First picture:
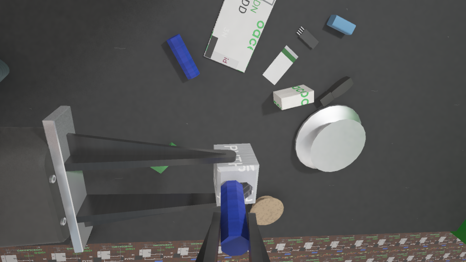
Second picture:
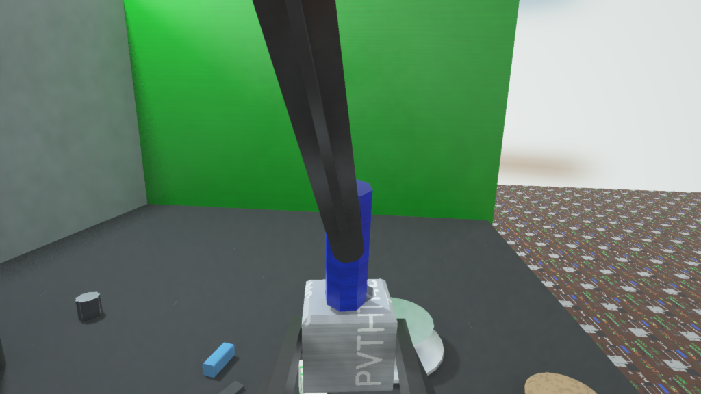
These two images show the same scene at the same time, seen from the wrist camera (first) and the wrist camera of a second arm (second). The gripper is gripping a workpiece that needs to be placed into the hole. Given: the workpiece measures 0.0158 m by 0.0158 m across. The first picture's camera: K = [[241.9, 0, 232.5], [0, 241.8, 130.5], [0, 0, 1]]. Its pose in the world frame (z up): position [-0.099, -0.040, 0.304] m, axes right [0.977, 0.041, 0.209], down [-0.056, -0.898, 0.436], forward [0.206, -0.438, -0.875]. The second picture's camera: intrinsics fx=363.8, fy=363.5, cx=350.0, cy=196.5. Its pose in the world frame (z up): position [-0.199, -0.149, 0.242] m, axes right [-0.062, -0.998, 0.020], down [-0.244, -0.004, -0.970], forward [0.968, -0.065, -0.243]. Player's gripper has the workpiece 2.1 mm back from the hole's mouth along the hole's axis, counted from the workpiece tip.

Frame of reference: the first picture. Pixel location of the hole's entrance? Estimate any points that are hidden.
[241, 191]
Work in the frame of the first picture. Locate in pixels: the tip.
[231, 189]
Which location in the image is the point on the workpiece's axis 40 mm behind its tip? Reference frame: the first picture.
[234, 233]
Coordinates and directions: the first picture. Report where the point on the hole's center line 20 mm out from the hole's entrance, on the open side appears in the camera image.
[246, 210]
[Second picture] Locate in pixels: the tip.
[345, 297]
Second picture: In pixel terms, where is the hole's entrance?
[355, 291]
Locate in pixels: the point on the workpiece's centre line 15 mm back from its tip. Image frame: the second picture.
[346, 266]
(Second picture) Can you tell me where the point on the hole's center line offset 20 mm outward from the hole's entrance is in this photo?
[356, 248]
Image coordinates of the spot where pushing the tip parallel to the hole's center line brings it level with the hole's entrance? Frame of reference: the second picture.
[345, 302]
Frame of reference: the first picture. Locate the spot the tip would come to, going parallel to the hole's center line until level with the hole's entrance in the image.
[231, 187]
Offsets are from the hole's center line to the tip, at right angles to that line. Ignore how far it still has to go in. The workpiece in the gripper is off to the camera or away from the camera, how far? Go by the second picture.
To the camera, 8 mm.
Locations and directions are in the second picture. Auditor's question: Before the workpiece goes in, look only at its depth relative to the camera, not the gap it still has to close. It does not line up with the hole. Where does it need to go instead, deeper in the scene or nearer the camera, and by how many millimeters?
Deeper in the scene, 8 mm
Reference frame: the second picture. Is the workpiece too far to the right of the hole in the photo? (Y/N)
N
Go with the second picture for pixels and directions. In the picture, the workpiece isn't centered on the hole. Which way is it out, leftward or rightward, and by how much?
Leftward, 4 mm
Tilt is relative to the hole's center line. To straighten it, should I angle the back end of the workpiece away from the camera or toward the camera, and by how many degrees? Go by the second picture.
Away from the camera, 6 degrees
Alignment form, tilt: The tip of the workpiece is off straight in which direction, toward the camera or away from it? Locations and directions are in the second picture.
The tip is off straight by 6° away from the camera.
